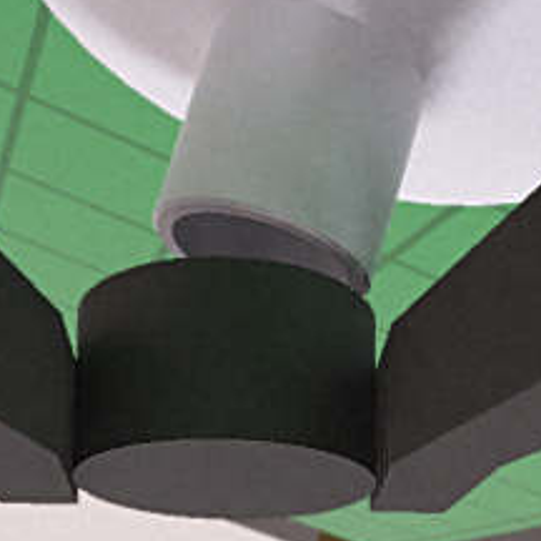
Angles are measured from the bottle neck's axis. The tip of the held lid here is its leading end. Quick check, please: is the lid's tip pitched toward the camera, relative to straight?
No

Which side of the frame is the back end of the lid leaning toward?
Right

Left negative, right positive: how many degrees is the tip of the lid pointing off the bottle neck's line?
-16°

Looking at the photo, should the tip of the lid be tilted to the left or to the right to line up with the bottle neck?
To the right.

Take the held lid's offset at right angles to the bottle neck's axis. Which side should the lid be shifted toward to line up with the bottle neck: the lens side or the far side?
the lens side

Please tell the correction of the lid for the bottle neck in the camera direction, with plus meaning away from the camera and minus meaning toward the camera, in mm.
-2 mm

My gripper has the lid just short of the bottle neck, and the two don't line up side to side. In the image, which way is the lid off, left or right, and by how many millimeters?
Left, 1 mm
